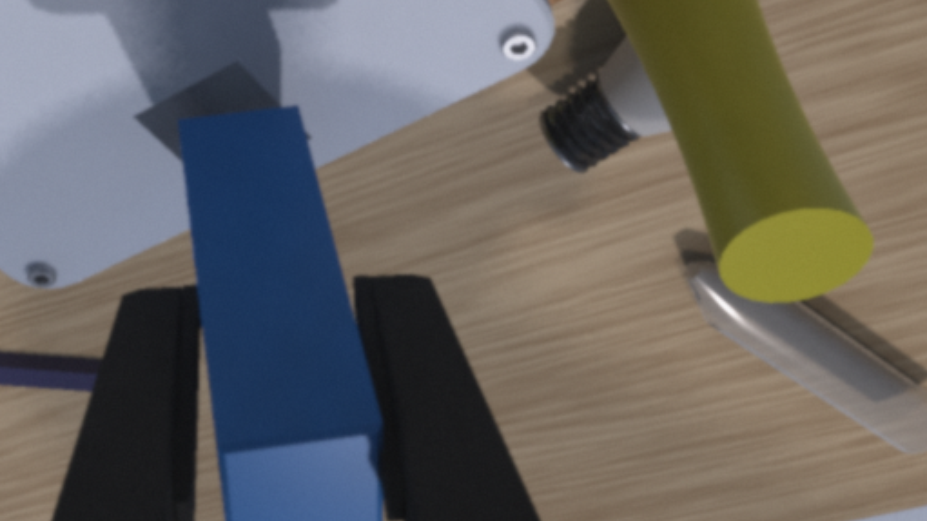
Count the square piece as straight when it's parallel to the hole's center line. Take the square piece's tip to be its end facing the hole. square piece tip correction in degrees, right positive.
7.0

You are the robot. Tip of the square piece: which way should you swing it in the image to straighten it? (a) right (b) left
a

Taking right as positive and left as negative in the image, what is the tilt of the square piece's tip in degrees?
-7.0°

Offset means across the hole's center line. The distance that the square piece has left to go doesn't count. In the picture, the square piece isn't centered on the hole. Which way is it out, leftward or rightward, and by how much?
Rightward, 2.4 mm

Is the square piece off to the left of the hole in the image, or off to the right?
It's off to the right.

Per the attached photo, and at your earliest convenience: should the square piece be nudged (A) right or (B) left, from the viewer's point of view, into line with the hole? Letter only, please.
B

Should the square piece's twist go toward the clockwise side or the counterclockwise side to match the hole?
counterclockwise

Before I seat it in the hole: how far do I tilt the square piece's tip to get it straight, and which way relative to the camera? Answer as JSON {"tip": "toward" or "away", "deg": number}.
{"tip": "toward", "deg": 8.1}

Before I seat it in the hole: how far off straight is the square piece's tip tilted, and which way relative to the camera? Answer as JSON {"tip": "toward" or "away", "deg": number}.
{"tip": "away", "deg": 8.1}

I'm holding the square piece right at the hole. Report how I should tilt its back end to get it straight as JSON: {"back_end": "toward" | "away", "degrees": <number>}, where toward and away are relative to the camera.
{"back_end": "away", "degrees": 8.1}

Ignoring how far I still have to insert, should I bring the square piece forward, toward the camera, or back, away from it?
I should bring it back.
